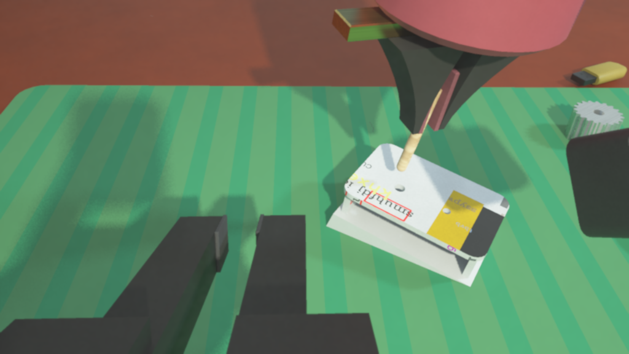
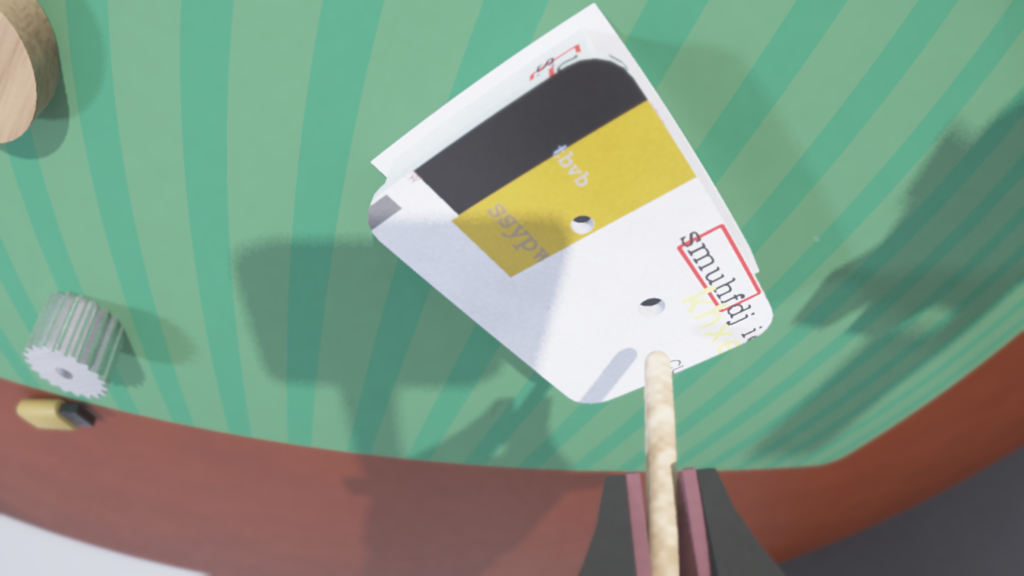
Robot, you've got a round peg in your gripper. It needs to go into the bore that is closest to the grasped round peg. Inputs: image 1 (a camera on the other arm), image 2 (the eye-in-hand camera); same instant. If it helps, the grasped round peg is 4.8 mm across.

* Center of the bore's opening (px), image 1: (399, 187)
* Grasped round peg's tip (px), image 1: (399, 170)
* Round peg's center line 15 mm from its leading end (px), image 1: (411, 144)
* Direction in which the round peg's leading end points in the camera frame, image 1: [-0.24, 0.75, 0.62]
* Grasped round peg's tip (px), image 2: (656, 353)
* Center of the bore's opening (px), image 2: (651, 307)
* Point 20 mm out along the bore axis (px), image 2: (670, 399)
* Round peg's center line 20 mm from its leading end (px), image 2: (660, 453)
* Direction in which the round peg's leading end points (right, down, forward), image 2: [0.12, -0.68, 0.72]
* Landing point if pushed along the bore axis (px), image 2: (649, 320)
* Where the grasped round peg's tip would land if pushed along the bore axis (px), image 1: (395, 183)
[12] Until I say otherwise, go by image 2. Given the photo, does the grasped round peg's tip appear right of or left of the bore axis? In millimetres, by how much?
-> Left, 1 mm
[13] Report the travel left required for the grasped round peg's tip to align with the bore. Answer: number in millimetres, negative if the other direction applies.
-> -1
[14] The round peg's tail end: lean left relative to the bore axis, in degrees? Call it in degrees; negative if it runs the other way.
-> 6.0
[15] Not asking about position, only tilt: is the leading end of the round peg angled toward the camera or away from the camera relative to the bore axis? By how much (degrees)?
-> Away, 2.0 deg
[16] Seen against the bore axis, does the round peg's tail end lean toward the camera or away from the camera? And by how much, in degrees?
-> Toward, 2.0 deg
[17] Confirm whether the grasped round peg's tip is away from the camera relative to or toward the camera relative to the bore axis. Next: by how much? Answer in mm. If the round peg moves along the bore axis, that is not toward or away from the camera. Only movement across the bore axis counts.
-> Away, 3 mm
